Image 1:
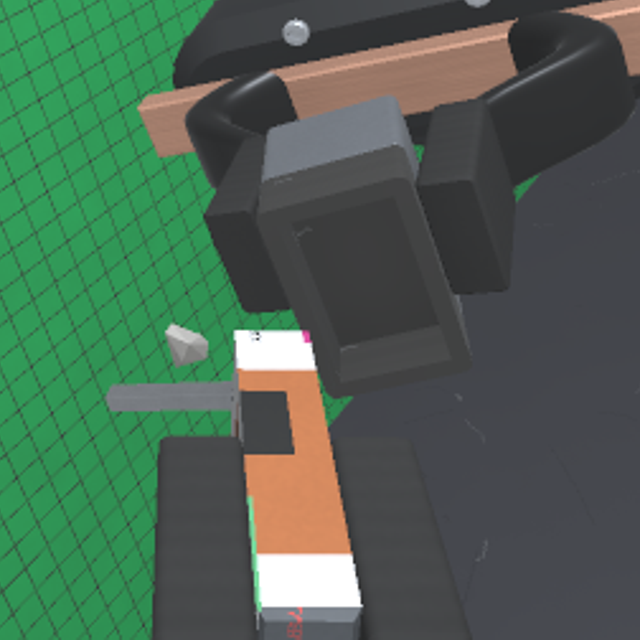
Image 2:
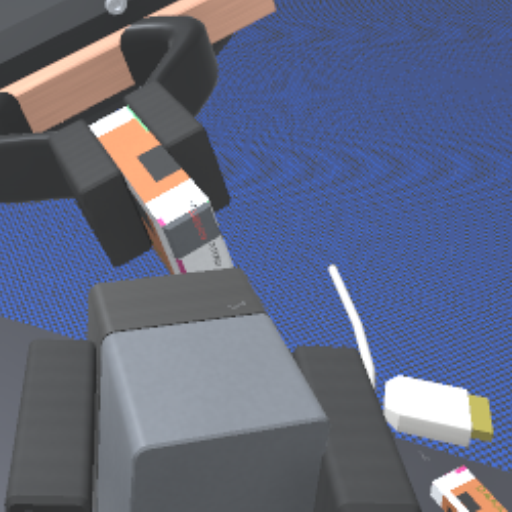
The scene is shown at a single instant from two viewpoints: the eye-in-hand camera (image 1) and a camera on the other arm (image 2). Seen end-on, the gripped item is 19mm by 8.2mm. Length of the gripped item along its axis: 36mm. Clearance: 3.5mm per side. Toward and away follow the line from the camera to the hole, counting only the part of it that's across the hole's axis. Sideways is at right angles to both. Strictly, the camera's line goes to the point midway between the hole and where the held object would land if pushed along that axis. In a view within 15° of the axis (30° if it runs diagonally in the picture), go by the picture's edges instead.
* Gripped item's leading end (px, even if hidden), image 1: [267, 396]
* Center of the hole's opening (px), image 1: [366, 293]
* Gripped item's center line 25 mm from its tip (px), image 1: [289, 585]
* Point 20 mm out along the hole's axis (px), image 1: [373, 404]
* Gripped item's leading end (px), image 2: [205, 260]
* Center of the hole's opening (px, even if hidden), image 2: [162, 373]
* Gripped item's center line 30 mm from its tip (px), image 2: [134, 167]
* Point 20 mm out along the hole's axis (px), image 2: [128, 276]
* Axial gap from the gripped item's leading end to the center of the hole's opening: 18.4 mm
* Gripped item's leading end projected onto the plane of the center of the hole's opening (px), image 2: [248, 345]
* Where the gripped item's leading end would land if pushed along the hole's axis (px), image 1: [275, 297]
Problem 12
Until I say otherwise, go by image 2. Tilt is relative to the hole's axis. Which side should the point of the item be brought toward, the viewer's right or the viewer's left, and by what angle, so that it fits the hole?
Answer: The viewer's left, 7.7°
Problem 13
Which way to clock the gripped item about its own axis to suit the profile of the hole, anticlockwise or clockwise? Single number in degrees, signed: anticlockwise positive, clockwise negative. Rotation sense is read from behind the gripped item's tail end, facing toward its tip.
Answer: 22.2
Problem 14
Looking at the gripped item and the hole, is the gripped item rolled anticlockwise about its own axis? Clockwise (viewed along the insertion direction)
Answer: No
